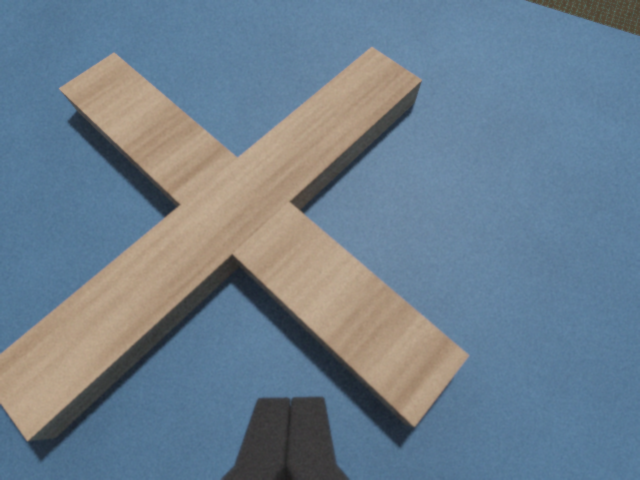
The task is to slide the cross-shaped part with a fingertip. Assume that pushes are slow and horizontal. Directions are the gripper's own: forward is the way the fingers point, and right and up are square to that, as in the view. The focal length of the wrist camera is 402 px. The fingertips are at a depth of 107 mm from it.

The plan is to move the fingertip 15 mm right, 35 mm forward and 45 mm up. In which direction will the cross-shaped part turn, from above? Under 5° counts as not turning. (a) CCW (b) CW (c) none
a

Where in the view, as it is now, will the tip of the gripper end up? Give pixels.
[338, 221]

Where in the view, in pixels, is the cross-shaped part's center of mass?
[238, 211]

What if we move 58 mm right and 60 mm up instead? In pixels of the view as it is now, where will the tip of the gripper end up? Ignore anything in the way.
[537, 189]

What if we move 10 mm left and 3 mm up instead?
[253, 409]

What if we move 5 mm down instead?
[292, 432]
